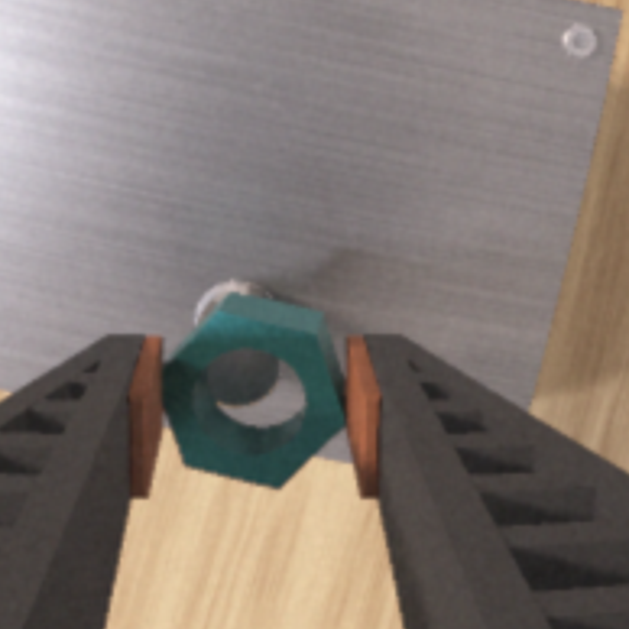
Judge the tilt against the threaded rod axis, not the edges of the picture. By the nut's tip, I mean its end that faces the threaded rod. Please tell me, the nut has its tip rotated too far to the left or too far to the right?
Too far to the right.

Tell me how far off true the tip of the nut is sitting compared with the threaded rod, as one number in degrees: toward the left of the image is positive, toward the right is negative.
-7°

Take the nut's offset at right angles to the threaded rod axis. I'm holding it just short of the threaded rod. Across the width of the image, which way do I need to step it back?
To the left.

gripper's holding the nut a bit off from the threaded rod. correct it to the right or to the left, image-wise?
to the left
